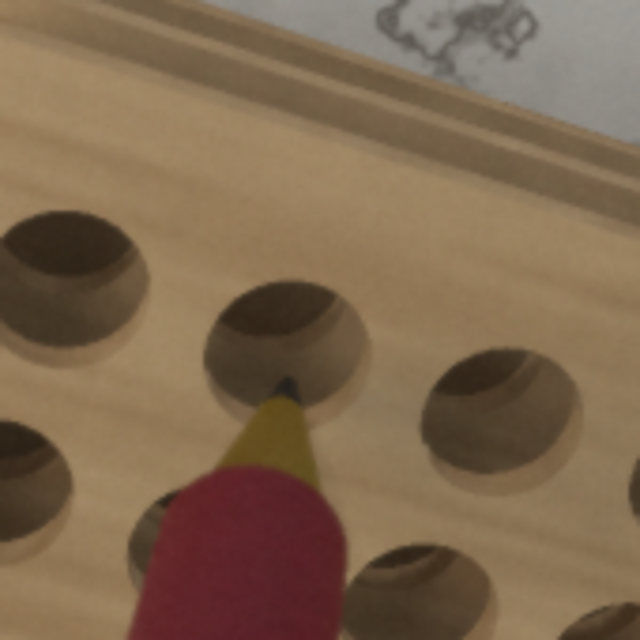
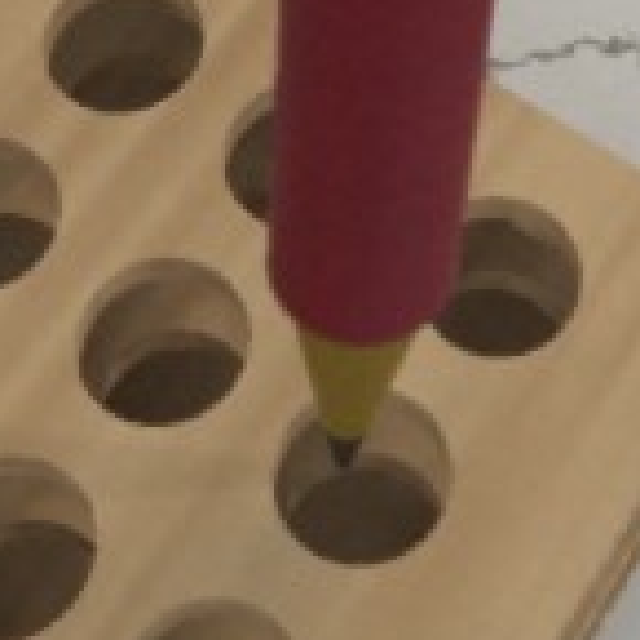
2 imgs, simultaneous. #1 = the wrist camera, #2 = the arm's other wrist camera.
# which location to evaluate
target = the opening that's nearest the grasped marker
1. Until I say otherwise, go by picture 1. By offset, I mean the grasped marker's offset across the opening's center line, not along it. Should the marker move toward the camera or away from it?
toward
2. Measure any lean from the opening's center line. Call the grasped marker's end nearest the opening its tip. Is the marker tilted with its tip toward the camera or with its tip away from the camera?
It's tilted 2.8° with its tip away from the camera.
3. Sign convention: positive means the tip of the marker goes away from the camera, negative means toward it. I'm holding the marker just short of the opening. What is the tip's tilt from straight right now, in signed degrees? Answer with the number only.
2.8
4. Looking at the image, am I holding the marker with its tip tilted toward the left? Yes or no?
No
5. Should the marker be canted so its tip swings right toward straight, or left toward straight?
Left
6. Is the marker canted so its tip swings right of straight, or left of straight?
Right
